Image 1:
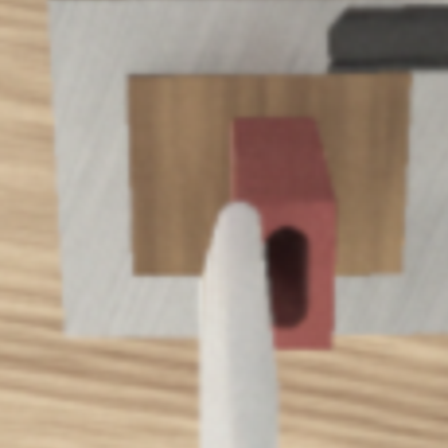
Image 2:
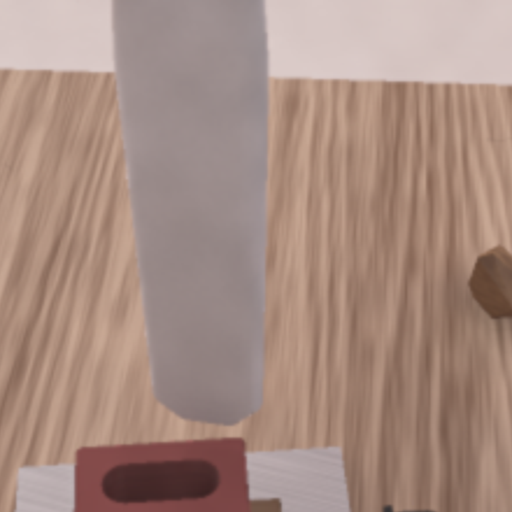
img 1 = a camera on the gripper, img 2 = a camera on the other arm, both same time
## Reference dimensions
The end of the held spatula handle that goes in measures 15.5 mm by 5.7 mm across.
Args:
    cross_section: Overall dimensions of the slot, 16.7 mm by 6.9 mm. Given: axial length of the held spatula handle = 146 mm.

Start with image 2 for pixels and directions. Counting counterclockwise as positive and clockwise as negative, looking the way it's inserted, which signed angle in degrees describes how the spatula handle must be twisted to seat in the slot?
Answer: 15°

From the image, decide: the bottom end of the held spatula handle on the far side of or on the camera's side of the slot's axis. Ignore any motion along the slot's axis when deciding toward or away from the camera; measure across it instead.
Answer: far side

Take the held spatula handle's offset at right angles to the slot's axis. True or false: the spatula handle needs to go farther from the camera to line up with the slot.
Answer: False
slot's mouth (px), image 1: (286, 278)
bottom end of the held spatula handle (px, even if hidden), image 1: (229, 243)
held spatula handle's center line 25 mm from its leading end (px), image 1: (233, 317)
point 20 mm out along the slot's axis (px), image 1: (294, 339)
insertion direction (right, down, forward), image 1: [-0.03, -0.36, 0.93]
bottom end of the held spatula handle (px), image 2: (208, 413)
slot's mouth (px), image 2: (160, 481)
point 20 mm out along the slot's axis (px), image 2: (147, 384)
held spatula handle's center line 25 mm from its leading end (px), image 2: (201, 278)
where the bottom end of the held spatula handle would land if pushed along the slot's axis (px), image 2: (209, 431)
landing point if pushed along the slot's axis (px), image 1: (229, 233)

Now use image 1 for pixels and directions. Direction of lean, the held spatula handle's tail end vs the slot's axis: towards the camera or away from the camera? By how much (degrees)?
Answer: 1° towards
